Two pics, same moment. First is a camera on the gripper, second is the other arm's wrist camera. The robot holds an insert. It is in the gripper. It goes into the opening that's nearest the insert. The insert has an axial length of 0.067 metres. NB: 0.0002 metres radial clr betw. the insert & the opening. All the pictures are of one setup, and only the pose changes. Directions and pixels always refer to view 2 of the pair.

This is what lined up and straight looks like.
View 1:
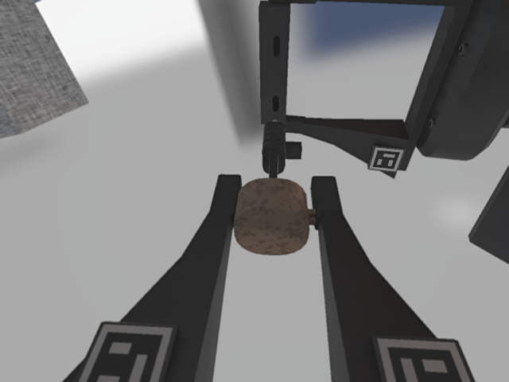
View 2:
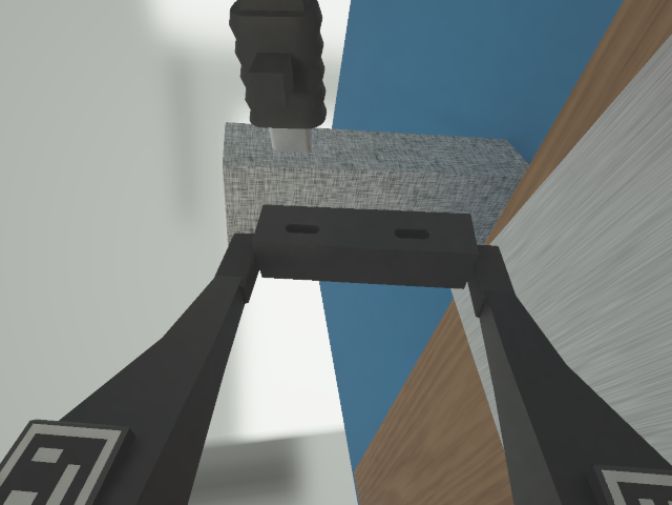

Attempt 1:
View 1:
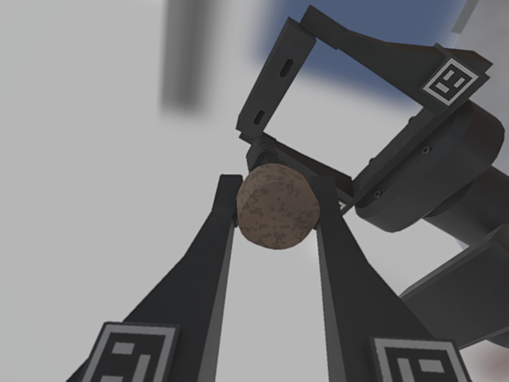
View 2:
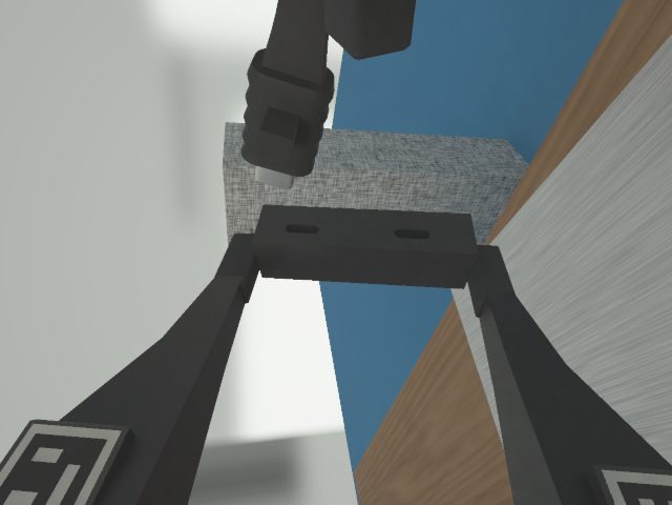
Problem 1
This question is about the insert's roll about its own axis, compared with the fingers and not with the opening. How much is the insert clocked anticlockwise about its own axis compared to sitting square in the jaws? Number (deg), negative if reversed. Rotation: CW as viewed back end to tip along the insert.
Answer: -28
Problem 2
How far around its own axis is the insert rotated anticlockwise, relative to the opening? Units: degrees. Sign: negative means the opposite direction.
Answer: -1
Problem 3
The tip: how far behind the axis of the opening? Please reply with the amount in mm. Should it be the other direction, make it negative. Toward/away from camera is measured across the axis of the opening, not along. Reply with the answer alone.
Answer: -1.6
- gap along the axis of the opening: 18.4 mm

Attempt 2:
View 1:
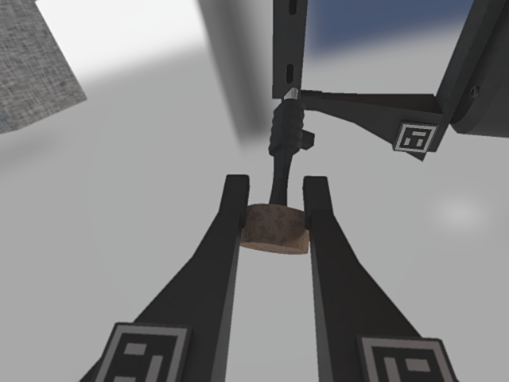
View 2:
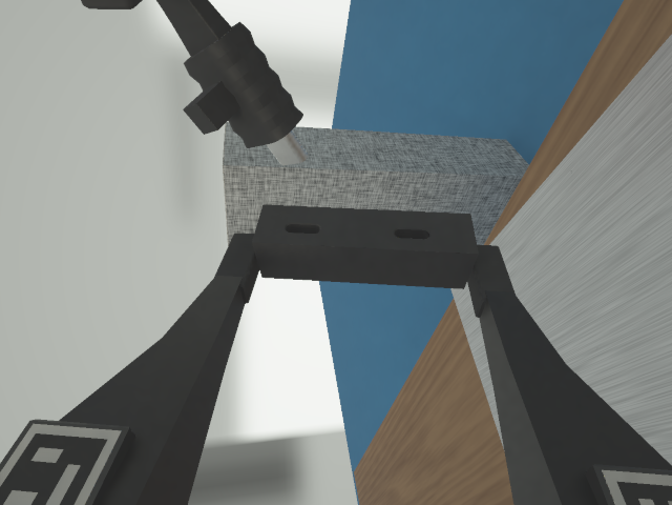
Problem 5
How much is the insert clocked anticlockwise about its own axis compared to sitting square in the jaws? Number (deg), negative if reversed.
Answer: -26
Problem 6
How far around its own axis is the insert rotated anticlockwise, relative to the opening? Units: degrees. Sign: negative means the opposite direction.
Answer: -28
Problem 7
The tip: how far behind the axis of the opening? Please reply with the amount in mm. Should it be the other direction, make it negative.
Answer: 0.0
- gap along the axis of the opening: 22.4 mm
